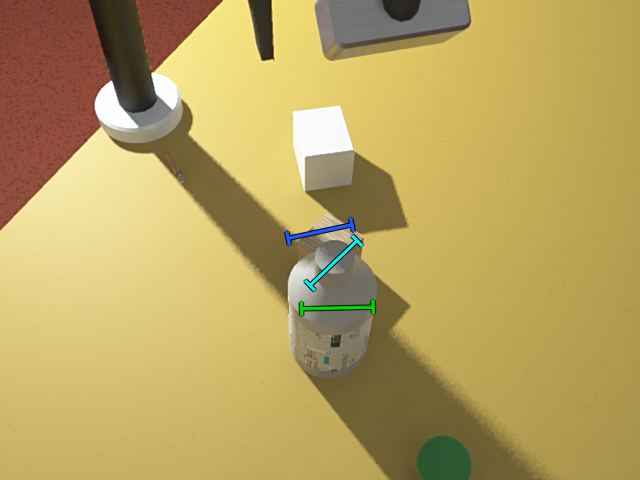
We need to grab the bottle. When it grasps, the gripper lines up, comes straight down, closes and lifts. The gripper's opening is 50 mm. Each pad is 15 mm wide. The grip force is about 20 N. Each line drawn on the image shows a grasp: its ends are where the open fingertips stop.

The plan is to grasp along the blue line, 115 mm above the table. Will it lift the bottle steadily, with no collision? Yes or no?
No
